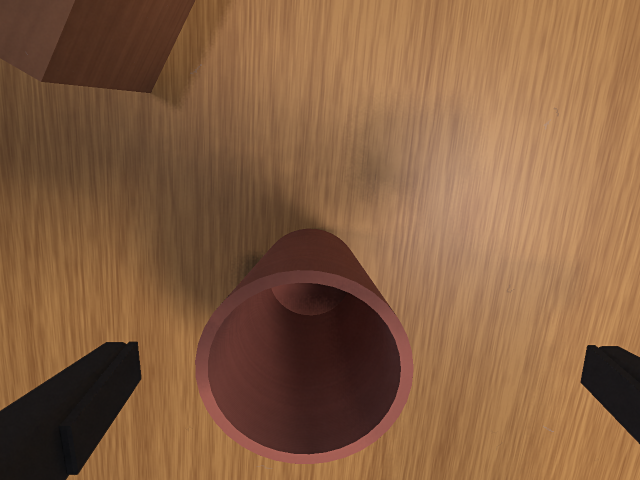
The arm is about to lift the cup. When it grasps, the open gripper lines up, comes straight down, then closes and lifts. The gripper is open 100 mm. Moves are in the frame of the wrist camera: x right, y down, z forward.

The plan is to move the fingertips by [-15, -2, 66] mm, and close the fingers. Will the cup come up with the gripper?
Yes.
